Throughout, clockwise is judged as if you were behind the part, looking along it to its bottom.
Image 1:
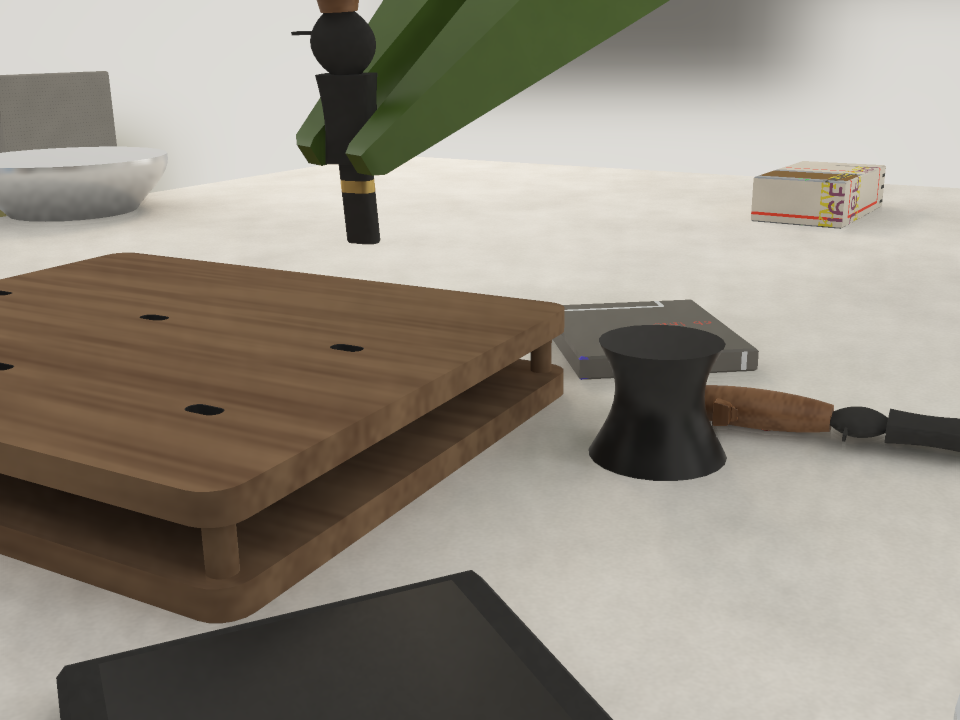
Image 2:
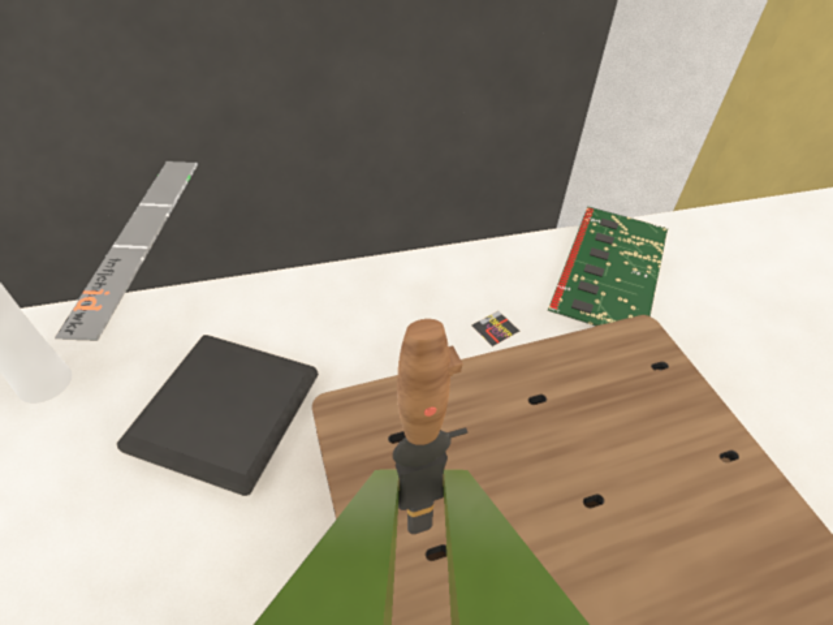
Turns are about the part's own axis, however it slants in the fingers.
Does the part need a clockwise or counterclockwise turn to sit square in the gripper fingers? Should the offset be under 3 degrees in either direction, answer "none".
Clockwise

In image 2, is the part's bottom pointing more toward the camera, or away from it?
Away

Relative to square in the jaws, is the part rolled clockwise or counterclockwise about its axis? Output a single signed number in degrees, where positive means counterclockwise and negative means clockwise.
+19
